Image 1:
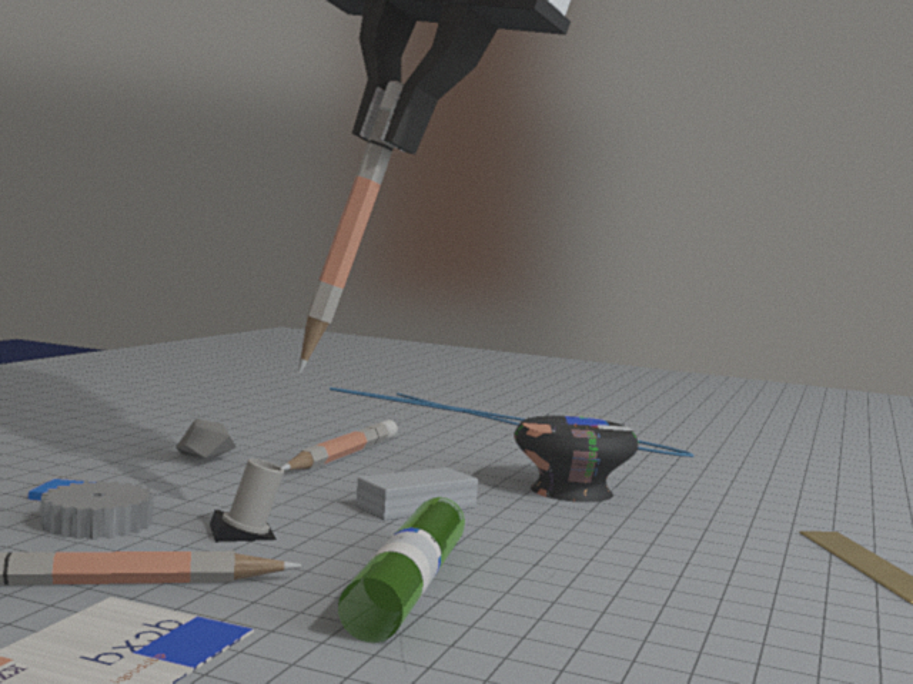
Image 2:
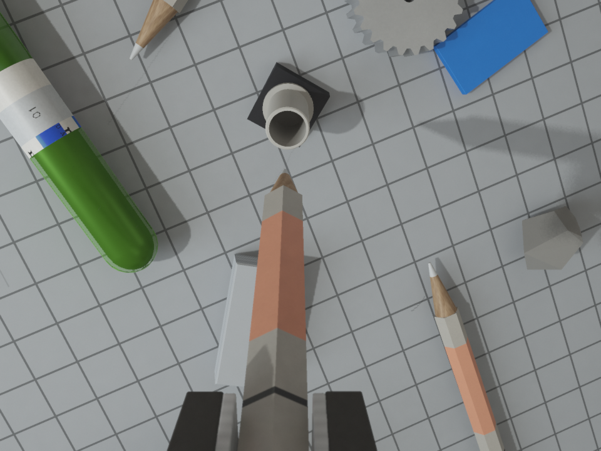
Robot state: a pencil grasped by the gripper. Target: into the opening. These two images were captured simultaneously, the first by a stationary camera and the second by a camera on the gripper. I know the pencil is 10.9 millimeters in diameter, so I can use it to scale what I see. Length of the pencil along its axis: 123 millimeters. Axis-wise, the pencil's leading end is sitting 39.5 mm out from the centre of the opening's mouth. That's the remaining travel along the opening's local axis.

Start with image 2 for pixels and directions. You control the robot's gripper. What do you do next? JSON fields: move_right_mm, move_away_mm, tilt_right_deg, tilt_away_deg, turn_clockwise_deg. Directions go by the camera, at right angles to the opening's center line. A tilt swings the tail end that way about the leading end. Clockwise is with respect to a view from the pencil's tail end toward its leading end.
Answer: {"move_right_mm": 0.4, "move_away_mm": 0.4, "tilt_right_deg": 0, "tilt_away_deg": 0, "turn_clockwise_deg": 0}
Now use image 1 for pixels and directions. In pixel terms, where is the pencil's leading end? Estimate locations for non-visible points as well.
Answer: (299, 373)
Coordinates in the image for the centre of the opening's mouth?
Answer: (266, 464)
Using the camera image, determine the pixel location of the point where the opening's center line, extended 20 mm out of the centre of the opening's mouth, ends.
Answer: (283, 418)
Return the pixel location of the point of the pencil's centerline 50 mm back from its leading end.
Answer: (340, 256)
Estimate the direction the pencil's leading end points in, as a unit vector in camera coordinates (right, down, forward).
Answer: [-0.34, 0.94, 0.02]
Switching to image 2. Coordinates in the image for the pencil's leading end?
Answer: (285, 170)
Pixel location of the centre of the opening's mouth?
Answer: (287, 128)
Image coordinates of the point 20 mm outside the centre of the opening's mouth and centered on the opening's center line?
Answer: (287, 148)
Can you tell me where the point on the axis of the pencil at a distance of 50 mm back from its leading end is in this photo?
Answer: (281, 257)
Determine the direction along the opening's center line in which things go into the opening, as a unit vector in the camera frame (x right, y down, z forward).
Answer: [-0.01, -0.45, 0.89]
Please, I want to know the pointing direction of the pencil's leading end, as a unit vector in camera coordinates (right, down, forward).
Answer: [-0.01, -0.45, 0.89]
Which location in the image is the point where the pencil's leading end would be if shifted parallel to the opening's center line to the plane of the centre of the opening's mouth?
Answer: (286, 127)
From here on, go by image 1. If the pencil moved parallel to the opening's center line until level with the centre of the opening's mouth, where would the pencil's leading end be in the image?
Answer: (266, 465)
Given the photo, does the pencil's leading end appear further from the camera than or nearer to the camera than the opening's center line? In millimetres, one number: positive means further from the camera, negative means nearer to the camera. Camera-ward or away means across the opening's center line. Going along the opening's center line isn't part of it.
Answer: -0.6
